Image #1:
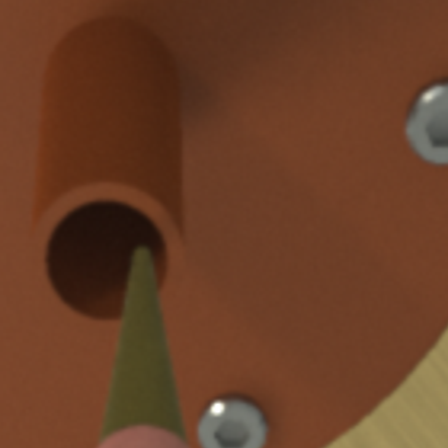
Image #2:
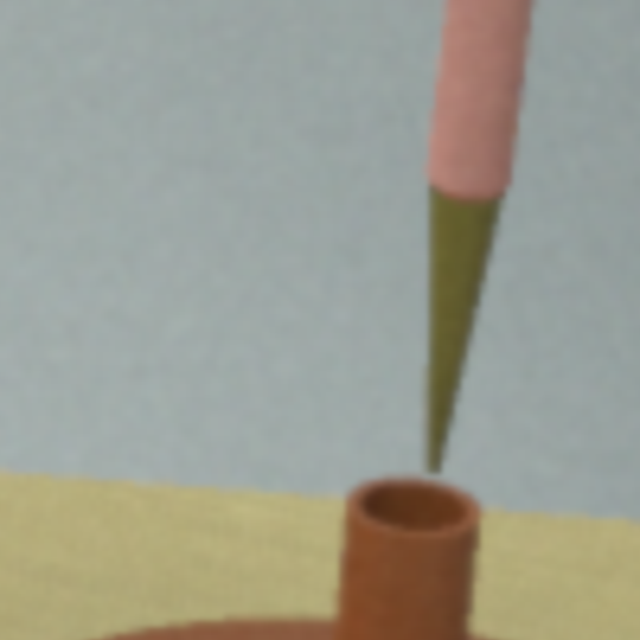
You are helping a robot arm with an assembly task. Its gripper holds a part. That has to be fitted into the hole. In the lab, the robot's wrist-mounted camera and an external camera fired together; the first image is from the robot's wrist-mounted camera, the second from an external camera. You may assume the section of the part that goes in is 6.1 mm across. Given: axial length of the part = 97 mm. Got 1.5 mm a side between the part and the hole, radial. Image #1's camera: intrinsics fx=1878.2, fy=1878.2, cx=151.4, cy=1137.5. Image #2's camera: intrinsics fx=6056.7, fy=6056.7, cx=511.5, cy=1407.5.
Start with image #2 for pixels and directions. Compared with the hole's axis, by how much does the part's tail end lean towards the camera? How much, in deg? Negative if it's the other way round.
1
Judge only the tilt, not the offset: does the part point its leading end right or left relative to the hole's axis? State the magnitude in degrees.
1° left
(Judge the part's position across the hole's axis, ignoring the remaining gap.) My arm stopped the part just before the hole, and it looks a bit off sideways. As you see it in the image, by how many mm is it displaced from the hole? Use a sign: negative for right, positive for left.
-1 mm
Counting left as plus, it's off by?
-1 mm
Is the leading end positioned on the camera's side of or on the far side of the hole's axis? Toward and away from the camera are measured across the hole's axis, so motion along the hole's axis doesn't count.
far side
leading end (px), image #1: (142, 255)
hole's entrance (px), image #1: (106, 261)
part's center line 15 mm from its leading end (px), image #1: (142, 372)
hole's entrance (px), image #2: (413, 507)
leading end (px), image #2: (433, 471)
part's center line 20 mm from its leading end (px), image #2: (459, 251)
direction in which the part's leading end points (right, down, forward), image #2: [-0.12, 0.81, 0.57]
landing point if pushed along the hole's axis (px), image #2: (430, 494)
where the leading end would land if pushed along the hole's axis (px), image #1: (142, 241)
